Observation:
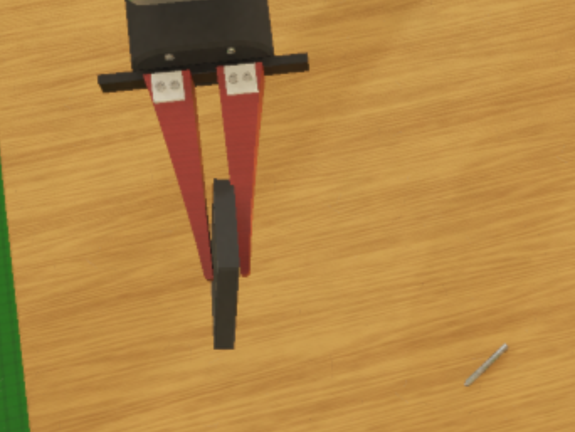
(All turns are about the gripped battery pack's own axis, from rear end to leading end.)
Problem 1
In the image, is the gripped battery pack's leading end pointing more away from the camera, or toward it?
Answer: Toward
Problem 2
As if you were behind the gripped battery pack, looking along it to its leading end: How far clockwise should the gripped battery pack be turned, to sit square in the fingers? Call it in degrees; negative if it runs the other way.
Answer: 10.1
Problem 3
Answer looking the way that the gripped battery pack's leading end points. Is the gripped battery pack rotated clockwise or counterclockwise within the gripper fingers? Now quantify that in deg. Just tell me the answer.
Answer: Counterclockwise, 10.1°
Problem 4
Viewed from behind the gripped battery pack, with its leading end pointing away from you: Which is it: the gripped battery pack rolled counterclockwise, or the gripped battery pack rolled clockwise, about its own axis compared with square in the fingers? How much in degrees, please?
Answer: Counterclockwise, 10.1°
